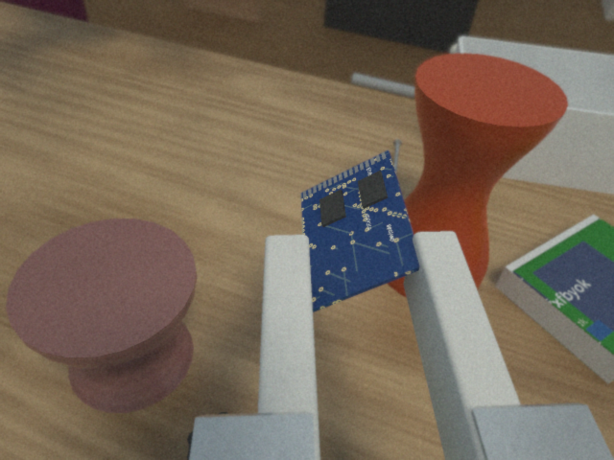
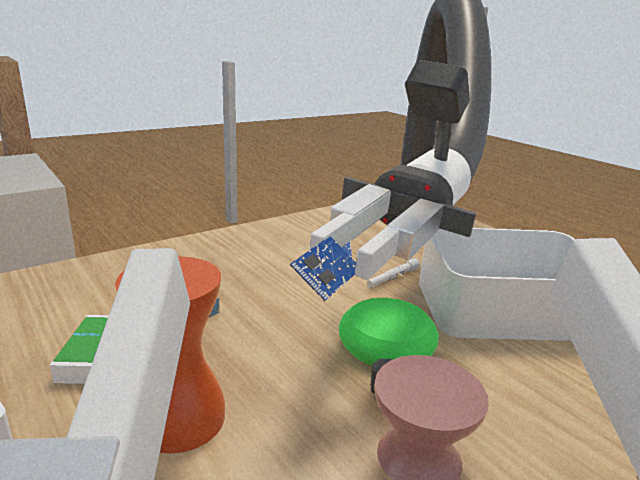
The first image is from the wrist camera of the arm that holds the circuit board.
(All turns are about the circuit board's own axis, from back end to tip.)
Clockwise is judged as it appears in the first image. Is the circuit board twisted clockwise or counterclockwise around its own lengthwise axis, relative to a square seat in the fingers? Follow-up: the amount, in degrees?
Counterclockwise, 31°
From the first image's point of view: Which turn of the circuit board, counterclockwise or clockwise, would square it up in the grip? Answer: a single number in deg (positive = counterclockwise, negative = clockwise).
-31
